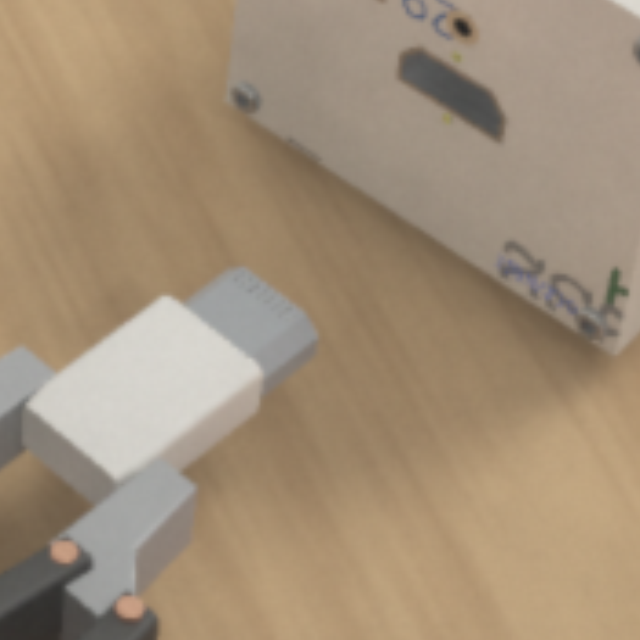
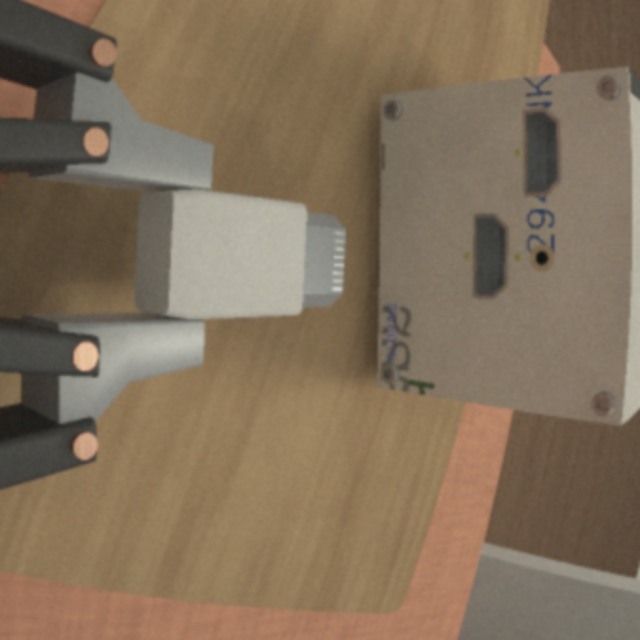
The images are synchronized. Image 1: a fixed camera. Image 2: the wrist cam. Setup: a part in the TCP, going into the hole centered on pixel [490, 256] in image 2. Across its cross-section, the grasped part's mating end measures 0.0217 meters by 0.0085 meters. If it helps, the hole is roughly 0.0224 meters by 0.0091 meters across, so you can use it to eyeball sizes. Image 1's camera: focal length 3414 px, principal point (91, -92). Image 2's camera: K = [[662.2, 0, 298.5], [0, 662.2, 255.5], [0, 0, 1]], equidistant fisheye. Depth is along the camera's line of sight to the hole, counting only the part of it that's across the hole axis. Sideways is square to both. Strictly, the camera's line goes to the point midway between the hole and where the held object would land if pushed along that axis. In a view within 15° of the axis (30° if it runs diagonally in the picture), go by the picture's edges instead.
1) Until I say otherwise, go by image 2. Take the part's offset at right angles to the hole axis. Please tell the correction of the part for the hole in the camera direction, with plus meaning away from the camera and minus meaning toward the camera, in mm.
-18.1 mm
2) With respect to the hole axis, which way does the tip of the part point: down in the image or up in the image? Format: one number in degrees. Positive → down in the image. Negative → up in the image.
3
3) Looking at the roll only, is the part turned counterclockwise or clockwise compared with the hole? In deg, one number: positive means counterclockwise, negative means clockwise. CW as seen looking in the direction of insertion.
0
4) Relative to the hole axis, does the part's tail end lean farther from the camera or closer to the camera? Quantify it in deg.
0°
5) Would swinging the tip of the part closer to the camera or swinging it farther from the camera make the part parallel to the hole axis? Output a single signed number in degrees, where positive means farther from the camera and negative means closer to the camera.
0
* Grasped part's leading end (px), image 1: (273, 305)
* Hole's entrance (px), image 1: (452, 89)
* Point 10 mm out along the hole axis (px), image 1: (418, 117)
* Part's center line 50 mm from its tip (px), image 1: (74, 456)
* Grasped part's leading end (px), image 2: (330, 260)
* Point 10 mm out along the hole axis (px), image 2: (474, 257)
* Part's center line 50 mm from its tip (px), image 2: (159, 252)
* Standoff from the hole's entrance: 49.9 mm
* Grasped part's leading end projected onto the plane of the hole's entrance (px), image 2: (436, 257)
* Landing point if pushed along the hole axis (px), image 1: (443, 160)
